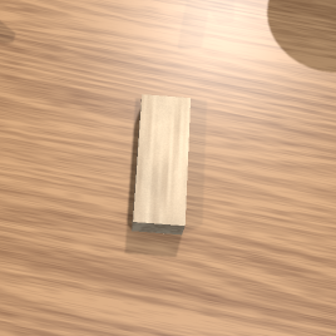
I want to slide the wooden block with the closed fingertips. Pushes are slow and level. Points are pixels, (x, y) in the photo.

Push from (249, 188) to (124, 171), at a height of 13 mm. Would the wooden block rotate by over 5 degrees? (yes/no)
yes
